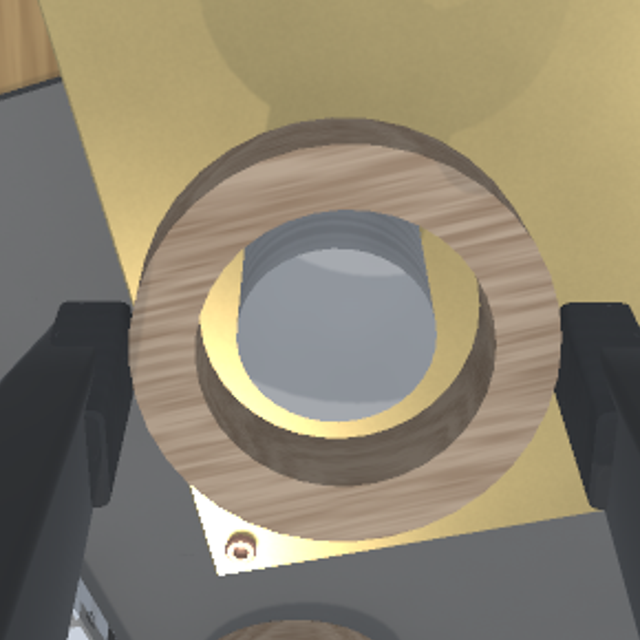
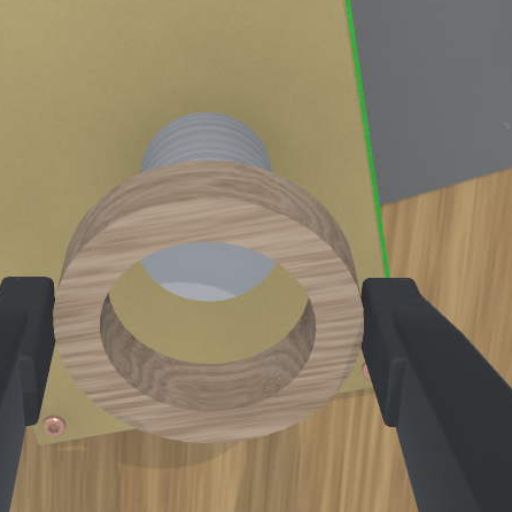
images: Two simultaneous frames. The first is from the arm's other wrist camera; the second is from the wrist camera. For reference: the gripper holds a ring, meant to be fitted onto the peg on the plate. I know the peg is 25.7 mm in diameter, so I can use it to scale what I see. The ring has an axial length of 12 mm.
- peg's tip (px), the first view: [336, 338]
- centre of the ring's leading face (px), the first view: [339, 312]
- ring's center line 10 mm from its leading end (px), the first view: [344, 345]
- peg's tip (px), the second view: [209, 236]
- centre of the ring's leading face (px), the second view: [208, 286]
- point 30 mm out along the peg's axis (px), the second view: [214, 330]
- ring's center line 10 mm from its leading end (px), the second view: [207, 323]
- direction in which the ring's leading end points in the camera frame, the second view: [0.05, -0.53, 0.85]
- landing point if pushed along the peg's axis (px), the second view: [207, 271]
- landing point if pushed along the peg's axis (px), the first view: [338, 291]
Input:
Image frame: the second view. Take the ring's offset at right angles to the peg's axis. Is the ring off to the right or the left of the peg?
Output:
It's off to the left.
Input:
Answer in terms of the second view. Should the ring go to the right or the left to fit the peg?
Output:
It should go to the right.
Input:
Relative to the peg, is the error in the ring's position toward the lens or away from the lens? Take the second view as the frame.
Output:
Away from the lens
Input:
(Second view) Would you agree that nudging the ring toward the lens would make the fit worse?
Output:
No
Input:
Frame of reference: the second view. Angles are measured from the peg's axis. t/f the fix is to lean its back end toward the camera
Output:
true
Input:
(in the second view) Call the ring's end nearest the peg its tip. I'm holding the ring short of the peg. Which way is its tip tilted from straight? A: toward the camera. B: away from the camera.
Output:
A
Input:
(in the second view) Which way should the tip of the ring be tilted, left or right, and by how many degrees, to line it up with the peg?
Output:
Left, 2 degrees
